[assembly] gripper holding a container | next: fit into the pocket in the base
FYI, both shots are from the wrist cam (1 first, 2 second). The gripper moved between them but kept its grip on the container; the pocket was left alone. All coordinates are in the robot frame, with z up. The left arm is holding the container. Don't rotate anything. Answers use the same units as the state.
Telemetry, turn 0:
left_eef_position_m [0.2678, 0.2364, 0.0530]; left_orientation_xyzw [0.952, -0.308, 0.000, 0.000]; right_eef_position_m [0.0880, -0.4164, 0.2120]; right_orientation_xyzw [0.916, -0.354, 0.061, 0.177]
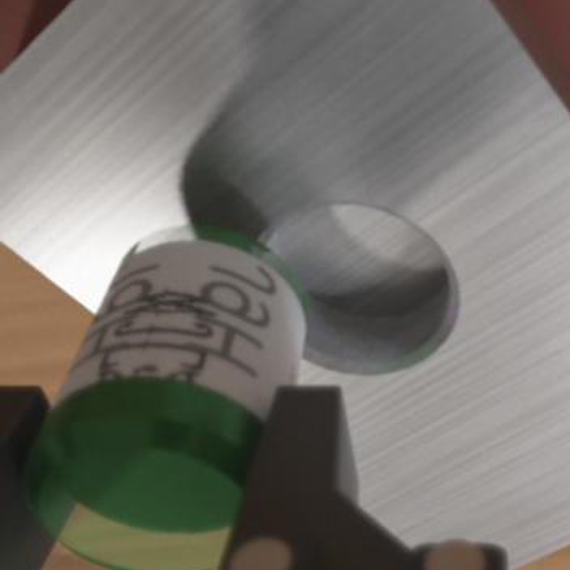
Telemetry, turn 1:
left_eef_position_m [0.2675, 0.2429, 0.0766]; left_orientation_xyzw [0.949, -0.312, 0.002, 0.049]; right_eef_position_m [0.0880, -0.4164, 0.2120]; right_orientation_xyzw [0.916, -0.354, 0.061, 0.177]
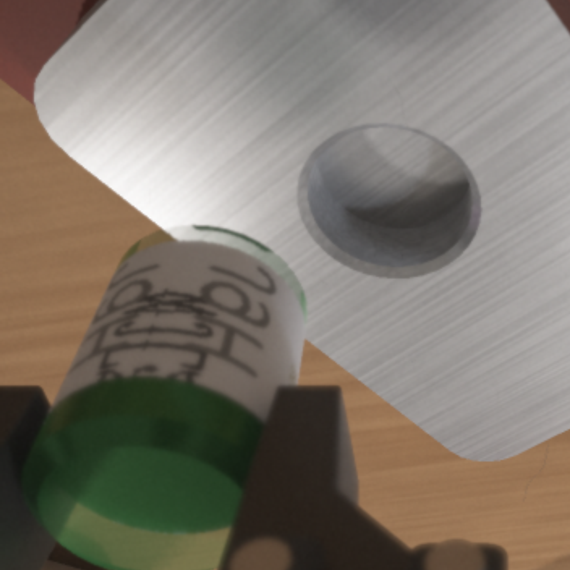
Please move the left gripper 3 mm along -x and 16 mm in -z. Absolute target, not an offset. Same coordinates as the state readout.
[0.2645, 0.2429, 0.0606]
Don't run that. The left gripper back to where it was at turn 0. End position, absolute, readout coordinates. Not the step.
[0.2678, 0.2364, 0.0530]
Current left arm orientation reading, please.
[0.949, -0.312, 0.002, 0.049]
